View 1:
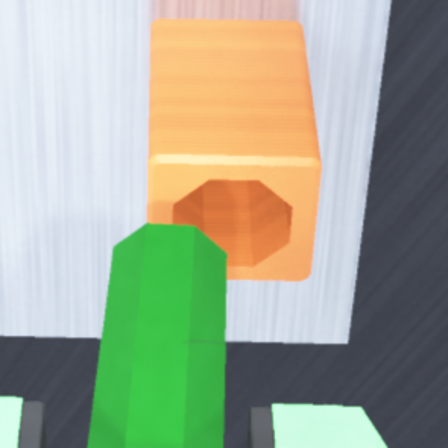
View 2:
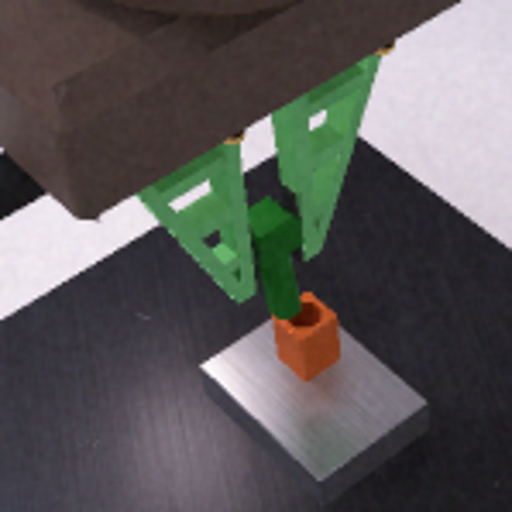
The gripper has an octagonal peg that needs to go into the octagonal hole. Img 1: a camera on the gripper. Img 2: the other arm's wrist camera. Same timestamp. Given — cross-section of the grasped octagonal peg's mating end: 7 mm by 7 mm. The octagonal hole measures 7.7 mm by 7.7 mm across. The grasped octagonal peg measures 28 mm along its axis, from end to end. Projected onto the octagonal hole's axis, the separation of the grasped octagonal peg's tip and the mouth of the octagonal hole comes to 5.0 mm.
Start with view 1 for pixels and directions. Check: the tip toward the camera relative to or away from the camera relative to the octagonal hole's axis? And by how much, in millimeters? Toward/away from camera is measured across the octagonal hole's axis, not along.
1.3 mm toward
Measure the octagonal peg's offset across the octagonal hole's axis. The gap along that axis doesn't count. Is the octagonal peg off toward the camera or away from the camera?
toward the camera
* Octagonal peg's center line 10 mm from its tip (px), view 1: [160, 394]
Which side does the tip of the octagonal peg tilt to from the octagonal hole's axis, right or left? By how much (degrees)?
2.8° right
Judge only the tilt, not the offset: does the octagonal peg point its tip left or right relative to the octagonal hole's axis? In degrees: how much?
2.8° right
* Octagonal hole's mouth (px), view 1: [231, 224]
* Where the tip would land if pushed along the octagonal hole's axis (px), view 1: [169, 210]
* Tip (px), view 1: [169, 267]
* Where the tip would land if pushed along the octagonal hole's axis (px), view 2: [287, 321]
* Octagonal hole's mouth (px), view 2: [304, 315]
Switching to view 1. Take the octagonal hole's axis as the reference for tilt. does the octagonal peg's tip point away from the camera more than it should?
yes
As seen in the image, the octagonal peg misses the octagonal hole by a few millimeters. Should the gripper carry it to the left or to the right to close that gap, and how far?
To the right, 4.0 mm
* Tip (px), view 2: [285, 307]
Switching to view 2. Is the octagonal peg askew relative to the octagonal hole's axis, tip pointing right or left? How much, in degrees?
4.5° right
